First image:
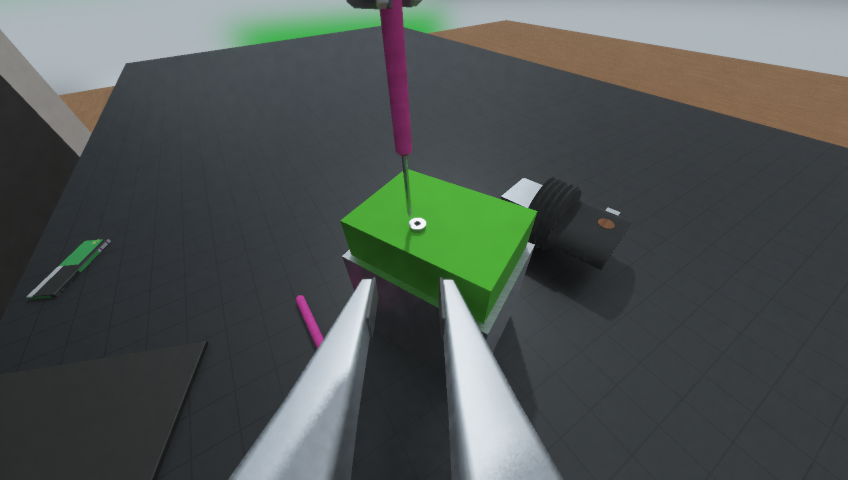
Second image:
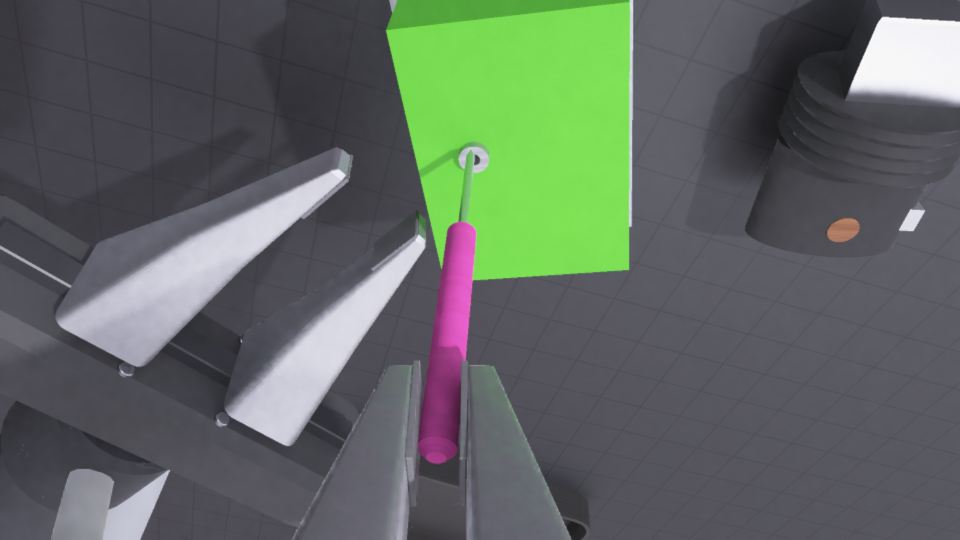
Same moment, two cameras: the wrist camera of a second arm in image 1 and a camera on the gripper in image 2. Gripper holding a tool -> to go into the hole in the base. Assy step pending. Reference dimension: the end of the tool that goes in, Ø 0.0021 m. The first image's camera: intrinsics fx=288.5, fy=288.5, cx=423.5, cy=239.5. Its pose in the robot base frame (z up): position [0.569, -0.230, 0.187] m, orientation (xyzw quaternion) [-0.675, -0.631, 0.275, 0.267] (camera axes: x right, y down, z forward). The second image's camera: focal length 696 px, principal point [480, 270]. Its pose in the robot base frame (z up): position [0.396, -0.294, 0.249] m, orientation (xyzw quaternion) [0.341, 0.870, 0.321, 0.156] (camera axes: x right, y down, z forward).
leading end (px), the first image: [409, 217]
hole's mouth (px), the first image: [417, 223]
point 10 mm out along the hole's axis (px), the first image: [416, 206]
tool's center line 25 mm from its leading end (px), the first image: [405, 169]
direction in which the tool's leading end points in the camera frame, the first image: [0.03, 0.71, 0.71]
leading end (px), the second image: [471, 149]
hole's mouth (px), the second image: [473, 159]
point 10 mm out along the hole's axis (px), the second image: [471, 182]
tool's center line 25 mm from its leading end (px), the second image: [464, 210]
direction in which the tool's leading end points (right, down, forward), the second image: [0.05, -0.66, 0.75]
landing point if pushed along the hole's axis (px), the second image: [471, 146]
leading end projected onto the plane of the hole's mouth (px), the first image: [410, 220]
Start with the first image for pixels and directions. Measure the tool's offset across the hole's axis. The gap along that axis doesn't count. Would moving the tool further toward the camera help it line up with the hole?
Yes
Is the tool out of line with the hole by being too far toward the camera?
No
